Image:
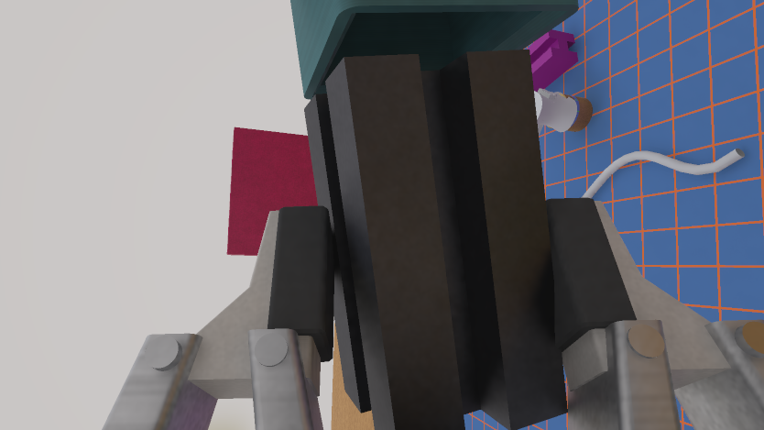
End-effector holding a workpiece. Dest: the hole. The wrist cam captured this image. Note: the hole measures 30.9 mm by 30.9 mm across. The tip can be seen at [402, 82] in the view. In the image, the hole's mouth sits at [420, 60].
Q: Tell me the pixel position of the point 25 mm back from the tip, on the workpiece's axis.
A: [420, 222]
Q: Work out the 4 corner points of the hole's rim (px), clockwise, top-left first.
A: [360, 19], [551, 16], [457, 86], [321, 93]
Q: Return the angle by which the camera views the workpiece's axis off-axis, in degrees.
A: 76.8
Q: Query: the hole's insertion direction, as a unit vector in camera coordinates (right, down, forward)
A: [-0.14, -0.99, -0.01]
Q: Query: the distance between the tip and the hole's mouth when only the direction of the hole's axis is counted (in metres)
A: 0.0039
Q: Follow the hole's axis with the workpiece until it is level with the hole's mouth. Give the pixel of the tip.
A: [399, 60]
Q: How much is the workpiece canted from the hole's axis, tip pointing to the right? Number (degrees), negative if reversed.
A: +0.8
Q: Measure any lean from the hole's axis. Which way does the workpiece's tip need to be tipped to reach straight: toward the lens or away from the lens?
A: Away from the lens, by 3.9°.
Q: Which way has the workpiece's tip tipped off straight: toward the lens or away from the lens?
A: Toward the lens, by 3.9°.
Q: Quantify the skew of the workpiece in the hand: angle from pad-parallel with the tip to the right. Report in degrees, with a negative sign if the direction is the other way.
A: -6.1
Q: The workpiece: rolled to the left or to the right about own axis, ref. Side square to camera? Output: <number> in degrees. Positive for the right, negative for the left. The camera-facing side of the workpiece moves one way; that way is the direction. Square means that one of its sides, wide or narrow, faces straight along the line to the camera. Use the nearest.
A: +25.0
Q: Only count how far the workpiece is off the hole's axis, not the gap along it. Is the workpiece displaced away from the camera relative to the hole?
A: No
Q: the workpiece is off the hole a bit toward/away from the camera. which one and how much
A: toward, 2.1 mm
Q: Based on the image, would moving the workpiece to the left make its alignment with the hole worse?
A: Yes
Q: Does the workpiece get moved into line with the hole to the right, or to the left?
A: right
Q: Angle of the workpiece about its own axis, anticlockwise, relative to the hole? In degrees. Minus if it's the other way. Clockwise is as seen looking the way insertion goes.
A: -2.0
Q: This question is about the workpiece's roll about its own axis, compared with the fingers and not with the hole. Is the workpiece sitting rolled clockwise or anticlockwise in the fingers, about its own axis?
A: Clockwise
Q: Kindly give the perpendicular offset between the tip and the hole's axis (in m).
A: 0.0043
